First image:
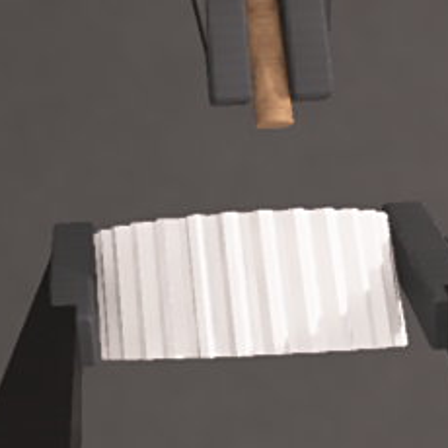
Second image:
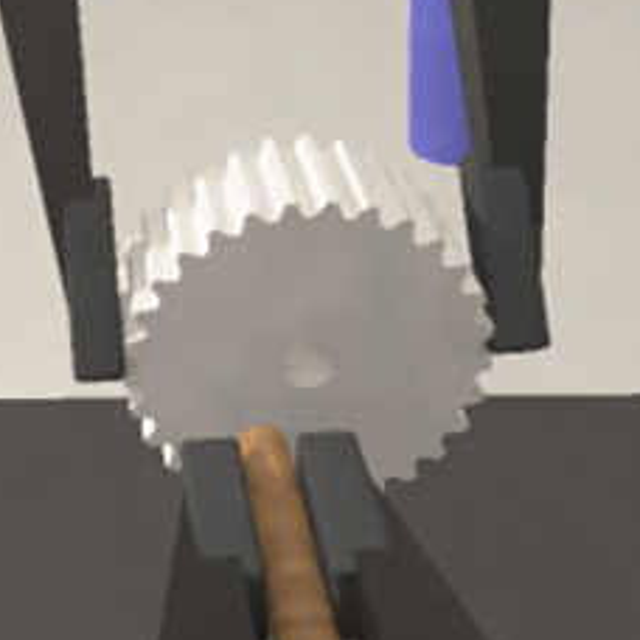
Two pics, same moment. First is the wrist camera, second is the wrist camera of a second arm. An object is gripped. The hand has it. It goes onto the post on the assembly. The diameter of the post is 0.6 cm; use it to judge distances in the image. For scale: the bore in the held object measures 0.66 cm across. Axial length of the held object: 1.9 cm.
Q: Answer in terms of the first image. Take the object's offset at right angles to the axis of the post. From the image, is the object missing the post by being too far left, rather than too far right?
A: Yes

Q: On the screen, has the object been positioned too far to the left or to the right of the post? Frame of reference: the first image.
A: It has been positioned too far to the left.

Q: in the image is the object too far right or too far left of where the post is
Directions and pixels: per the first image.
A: too far left
